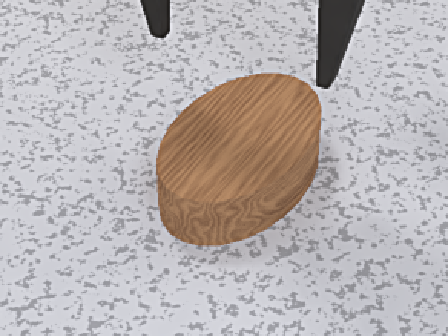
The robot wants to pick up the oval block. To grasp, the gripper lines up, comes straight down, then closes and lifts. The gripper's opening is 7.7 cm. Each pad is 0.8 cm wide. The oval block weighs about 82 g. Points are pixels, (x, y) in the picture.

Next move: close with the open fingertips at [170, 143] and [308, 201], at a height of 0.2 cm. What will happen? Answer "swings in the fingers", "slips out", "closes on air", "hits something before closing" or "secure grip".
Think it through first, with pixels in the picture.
Way in: clear.
The fingers overlap it by 2.5 cm from their tips.
Width at the pads: 6.3 cm
Once gripped, the pads press on it head-on.
Weight: about 82 g
Center of mass: [240, 155], 0.1 cm horizontally from the middle of where it's gripped
The pads can hold that.
Answer: secure grip
